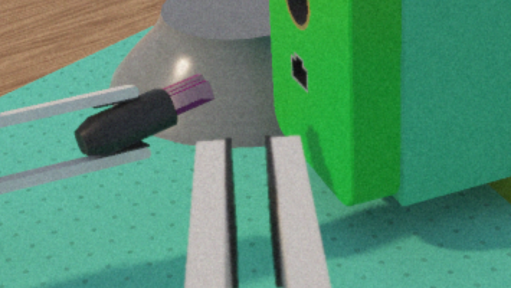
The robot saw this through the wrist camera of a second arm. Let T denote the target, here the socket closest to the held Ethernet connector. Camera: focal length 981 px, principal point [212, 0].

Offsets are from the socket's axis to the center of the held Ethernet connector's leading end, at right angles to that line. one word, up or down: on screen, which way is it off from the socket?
up

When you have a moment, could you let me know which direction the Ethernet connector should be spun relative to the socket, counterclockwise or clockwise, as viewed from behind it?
Clockwise

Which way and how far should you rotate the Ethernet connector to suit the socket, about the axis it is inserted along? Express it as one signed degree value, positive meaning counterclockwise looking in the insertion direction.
-23°

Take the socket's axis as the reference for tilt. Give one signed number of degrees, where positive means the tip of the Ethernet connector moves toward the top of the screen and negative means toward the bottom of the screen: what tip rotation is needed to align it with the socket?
-10

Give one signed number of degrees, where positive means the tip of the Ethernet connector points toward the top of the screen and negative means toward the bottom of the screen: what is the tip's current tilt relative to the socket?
10

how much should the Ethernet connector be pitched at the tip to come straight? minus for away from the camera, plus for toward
+6°

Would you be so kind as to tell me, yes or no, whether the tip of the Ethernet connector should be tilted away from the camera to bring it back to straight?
No
